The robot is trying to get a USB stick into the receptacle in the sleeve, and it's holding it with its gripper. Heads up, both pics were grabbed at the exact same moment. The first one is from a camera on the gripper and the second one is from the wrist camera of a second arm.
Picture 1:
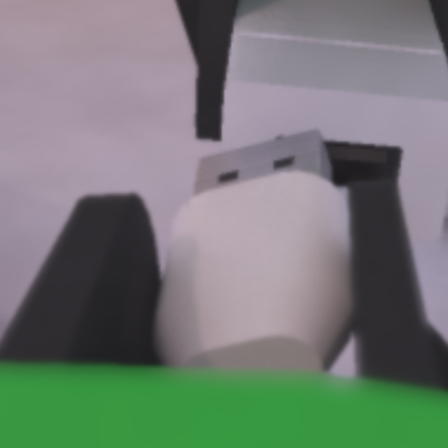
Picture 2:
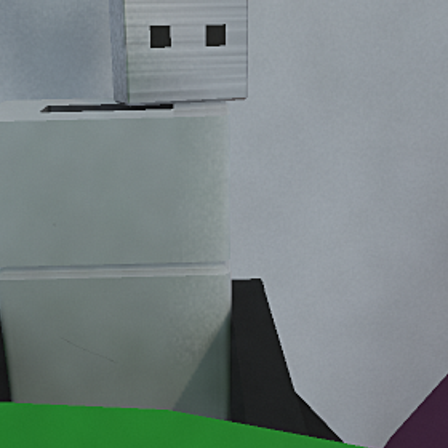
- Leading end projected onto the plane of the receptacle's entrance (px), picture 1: (265, 161)
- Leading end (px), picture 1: (265, 162)
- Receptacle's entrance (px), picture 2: (108, 107)
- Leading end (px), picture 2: (180, 101)
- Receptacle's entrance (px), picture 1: (336, 164)
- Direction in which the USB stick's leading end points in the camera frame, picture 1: [-0.03, -0.55, 0.83]
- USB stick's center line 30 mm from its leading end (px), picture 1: (252, 343)

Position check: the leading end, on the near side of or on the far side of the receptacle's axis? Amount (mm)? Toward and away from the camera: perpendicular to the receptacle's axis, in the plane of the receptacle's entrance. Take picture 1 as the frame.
Near side, 0.3 mm
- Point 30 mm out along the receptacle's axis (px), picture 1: (346, 330)
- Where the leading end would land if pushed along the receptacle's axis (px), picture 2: (181, 105)

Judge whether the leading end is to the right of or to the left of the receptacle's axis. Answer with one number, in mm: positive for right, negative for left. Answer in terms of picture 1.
-6.9

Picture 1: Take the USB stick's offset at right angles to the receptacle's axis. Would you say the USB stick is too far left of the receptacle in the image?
Yes

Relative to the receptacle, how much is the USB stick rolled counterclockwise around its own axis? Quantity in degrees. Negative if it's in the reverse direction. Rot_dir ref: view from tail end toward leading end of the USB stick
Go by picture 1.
21
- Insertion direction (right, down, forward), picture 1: [-0.04, -0.52, 0.85]

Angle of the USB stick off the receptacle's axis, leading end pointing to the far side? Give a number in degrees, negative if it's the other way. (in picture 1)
-2

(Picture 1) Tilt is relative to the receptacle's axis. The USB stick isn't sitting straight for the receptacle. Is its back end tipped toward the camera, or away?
Away

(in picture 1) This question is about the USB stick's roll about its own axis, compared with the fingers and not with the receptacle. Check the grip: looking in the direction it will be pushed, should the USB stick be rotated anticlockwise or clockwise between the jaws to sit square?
It should be rotated clockwise between the jaws.

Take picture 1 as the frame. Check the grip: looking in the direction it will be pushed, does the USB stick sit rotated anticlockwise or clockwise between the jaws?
It sits rotated anticlockwise between the jaws.
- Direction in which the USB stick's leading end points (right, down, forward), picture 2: [0.02, 0.92, 0.39]
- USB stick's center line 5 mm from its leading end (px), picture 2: (179, 44)
